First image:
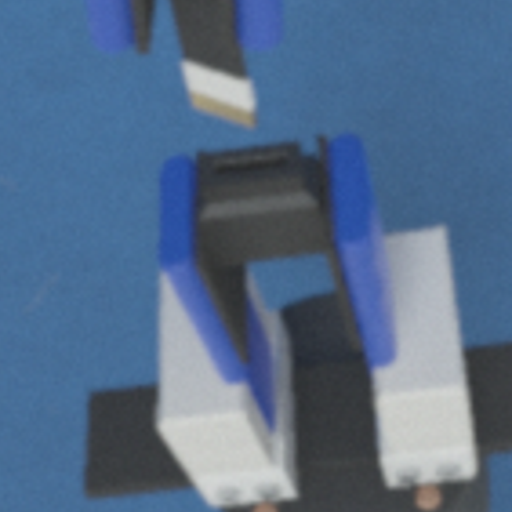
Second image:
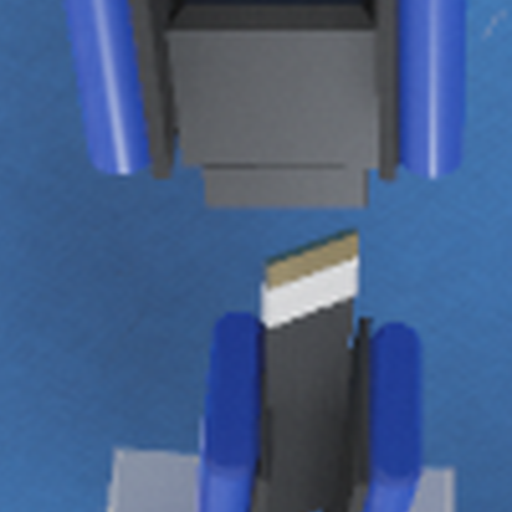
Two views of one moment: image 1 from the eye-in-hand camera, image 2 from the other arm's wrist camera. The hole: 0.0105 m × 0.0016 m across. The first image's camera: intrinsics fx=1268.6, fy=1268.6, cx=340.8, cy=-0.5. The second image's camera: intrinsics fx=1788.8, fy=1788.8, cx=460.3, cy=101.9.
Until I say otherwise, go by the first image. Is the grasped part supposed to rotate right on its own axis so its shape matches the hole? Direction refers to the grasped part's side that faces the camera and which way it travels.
yes

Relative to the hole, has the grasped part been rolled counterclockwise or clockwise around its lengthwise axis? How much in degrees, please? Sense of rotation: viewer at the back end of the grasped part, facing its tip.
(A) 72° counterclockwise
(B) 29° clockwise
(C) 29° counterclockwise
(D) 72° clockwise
B

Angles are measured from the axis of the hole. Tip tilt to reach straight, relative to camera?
4° away from the camera.

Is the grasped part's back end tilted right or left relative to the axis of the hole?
right

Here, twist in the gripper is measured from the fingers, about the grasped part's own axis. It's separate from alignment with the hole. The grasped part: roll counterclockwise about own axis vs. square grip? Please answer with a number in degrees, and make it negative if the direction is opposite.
-27

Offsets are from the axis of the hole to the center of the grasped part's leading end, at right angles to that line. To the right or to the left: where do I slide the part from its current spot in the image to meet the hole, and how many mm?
To the right, 1.0 mm

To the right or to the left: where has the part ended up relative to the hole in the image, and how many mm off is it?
To the left, 1.0 mm

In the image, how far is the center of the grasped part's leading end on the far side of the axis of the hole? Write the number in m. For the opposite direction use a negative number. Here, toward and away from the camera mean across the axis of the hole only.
0.0026

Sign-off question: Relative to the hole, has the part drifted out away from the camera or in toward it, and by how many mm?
Out away from the camera, 2.6 mm
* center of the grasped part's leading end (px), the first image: (225, 114)
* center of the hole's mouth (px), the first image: (250, 163)
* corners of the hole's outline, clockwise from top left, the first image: (215, 163), (285, 155), (285, 164), (215, 172)
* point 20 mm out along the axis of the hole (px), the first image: (223, 89)
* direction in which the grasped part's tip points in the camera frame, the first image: [0.06, 0.68, 0.73]
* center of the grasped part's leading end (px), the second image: (312, 245)
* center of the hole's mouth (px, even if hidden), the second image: (289, 184)
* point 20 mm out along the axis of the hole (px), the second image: (298, 326)
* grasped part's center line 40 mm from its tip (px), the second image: (305, 465)
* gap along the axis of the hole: 0.0105 m
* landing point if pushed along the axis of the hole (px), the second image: (307, 169)
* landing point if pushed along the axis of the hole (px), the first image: (239, 152)

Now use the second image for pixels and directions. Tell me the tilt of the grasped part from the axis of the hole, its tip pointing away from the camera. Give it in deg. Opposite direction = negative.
-5

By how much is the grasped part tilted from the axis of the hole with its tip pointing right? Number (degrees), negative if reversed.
3

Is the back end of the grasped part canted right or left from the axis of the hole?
left
